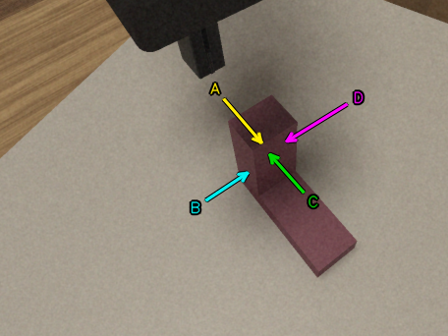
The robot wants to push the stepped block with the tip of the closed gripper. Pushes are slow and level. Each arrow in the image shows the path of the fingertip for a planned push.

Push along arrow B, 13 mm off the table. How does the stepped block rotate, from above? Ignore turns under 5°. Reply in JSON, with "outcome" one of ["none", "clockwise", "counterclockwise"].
{"outcome": "clockwise"}
